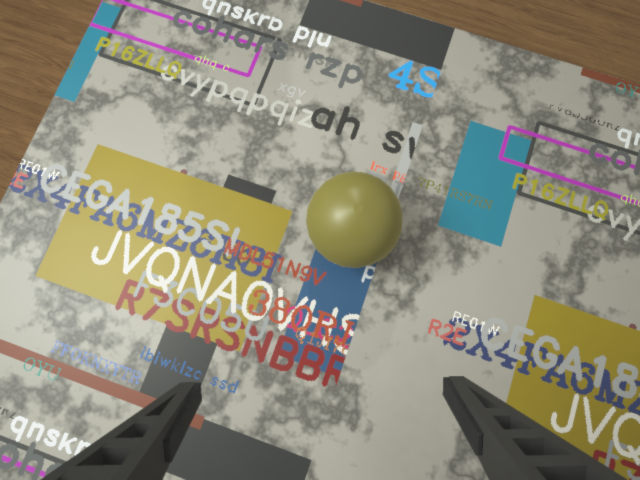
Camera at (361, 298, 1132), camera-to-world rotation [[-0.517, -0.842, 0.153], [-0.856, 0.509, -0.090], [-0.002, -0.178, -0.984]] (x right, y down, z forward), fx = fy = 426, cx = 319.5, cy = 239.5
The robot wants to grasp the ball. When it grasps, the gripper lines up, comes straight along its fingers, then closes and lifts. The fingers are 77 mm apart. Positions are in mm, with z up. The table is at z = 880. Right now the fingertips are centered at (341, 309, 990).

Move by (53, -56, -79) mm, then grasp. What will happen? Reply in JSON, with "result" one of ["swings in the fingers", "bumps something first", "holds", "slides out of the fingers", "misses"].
{"result": "holds"}

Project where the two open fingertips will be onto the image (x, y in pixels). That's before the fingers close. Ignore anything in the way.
(286, 219) and (431, 216)

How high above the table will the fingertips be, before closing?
31 mm
